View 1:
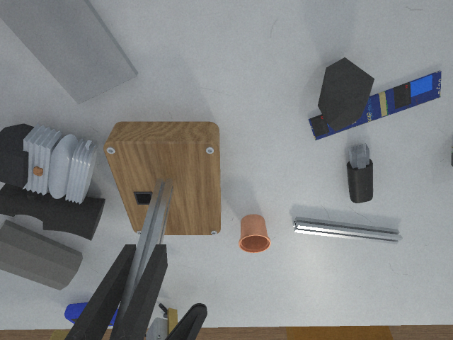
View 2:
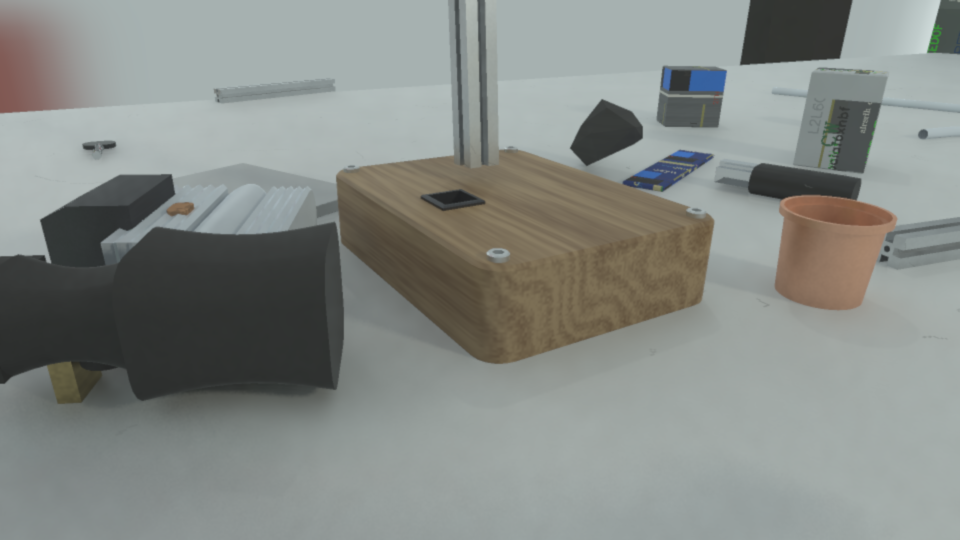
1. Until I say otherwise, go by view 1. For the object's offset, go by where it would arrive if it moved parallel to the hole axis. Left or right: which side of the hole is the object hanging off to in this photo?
right
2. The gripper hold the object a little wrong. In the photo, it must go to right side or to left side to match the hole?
Left side
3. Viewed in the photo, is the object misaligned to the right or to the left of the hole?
Right
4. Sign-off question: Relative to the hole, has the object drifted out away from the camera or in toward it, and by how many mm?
In toward the camera, 23 mm
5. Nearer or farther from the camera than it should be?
nearer
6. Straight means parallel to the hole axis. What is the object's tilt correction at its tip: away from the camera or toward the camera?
The tip needs 4° toward the camera.
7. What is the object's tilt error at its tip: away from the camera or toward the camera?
The tip is off by 4° away from the camera.
